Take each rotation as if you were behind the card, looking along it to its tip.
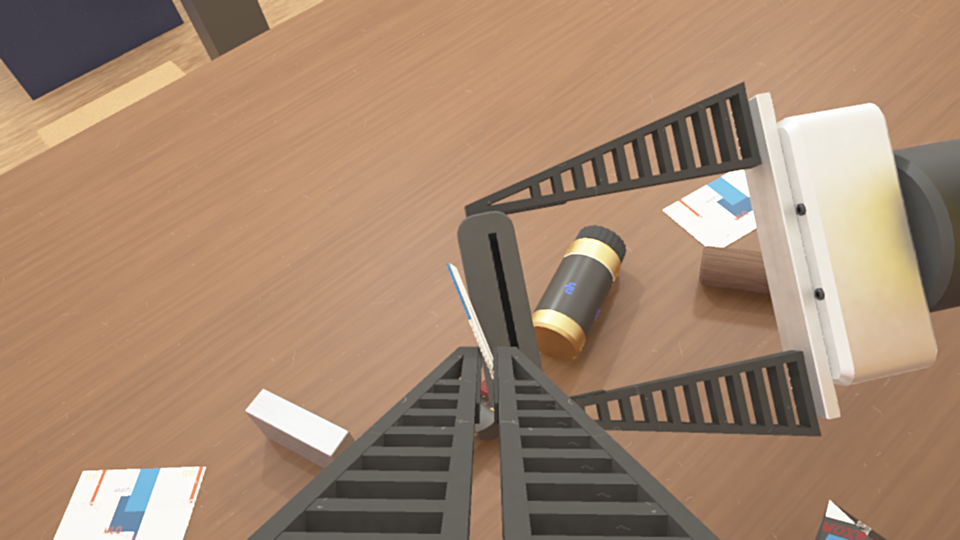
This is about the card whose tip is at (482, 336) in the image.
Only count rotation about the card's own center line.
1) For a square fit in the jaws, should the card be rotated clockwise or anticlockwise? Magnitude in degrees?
clockwise, 23°
